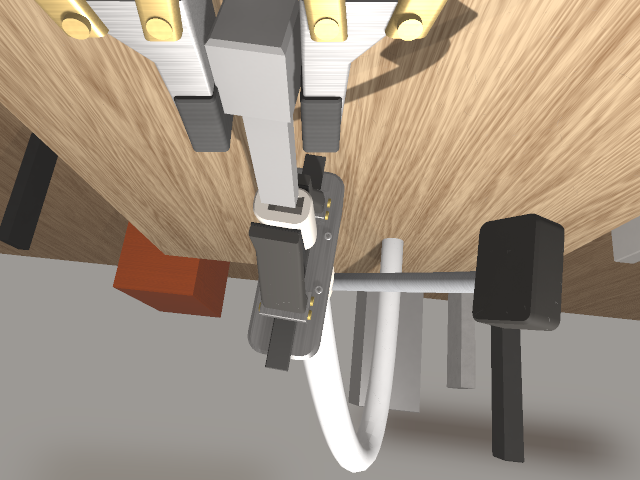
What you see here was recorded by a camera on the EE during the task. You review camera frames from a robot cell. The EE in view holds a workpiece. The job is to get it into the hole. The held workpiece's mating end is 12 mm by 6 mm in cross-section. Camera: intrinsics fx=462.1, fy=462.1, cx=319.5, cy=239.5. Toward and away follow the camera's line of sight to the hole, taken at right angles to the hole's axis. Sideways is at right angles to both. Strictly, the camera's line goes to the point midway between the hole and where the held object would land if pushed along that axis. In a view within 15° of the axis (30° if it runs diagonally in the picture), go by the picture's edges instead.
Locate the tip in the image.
(280, 198)
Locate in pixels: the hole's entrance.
(286, 203)
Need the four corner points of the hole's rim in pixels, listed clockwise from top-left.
(270, 191), (304, 197), (301, 214), (267, 209)
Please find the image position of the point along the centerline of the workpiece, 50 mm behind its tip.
(264, 92)
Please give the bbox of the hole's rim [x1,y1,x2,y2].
[267, 191, 304, 214]
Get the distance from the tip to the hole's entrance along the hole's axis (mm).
15.8 mm
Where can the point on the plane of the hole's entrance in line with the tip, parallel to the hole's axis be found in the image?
(284, 209)
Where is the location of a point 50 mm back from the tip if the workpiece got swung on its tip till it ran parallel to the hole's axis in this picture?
(257, 140)
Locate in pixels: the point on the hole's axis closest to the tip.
(281, 191)
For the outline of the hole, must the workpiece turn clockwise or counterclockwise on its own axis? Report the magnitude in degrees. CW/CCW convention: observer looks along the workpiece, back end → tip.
0°
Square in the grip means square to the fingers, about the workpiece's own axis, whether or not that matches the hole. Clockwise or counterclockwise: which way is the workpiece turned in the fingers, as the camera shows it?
clockwise
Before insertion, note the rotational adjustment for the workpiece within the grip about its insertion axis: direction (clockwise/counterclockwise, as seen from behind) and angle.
Counterclockwise, 10°
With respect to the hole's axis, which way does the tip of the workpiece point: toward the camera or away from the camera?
Toward
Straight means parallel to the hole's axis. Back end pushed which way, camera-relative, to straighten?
Toward the camera.
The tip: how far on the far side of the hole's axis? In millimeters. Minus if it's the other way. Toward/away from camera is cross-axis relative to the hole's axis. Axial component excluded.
-2.1
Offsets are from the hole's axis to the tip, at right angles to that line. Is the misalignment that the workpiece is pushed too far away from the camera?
No
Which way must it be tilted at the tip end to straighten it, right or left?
right
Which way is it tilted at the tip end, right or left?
left
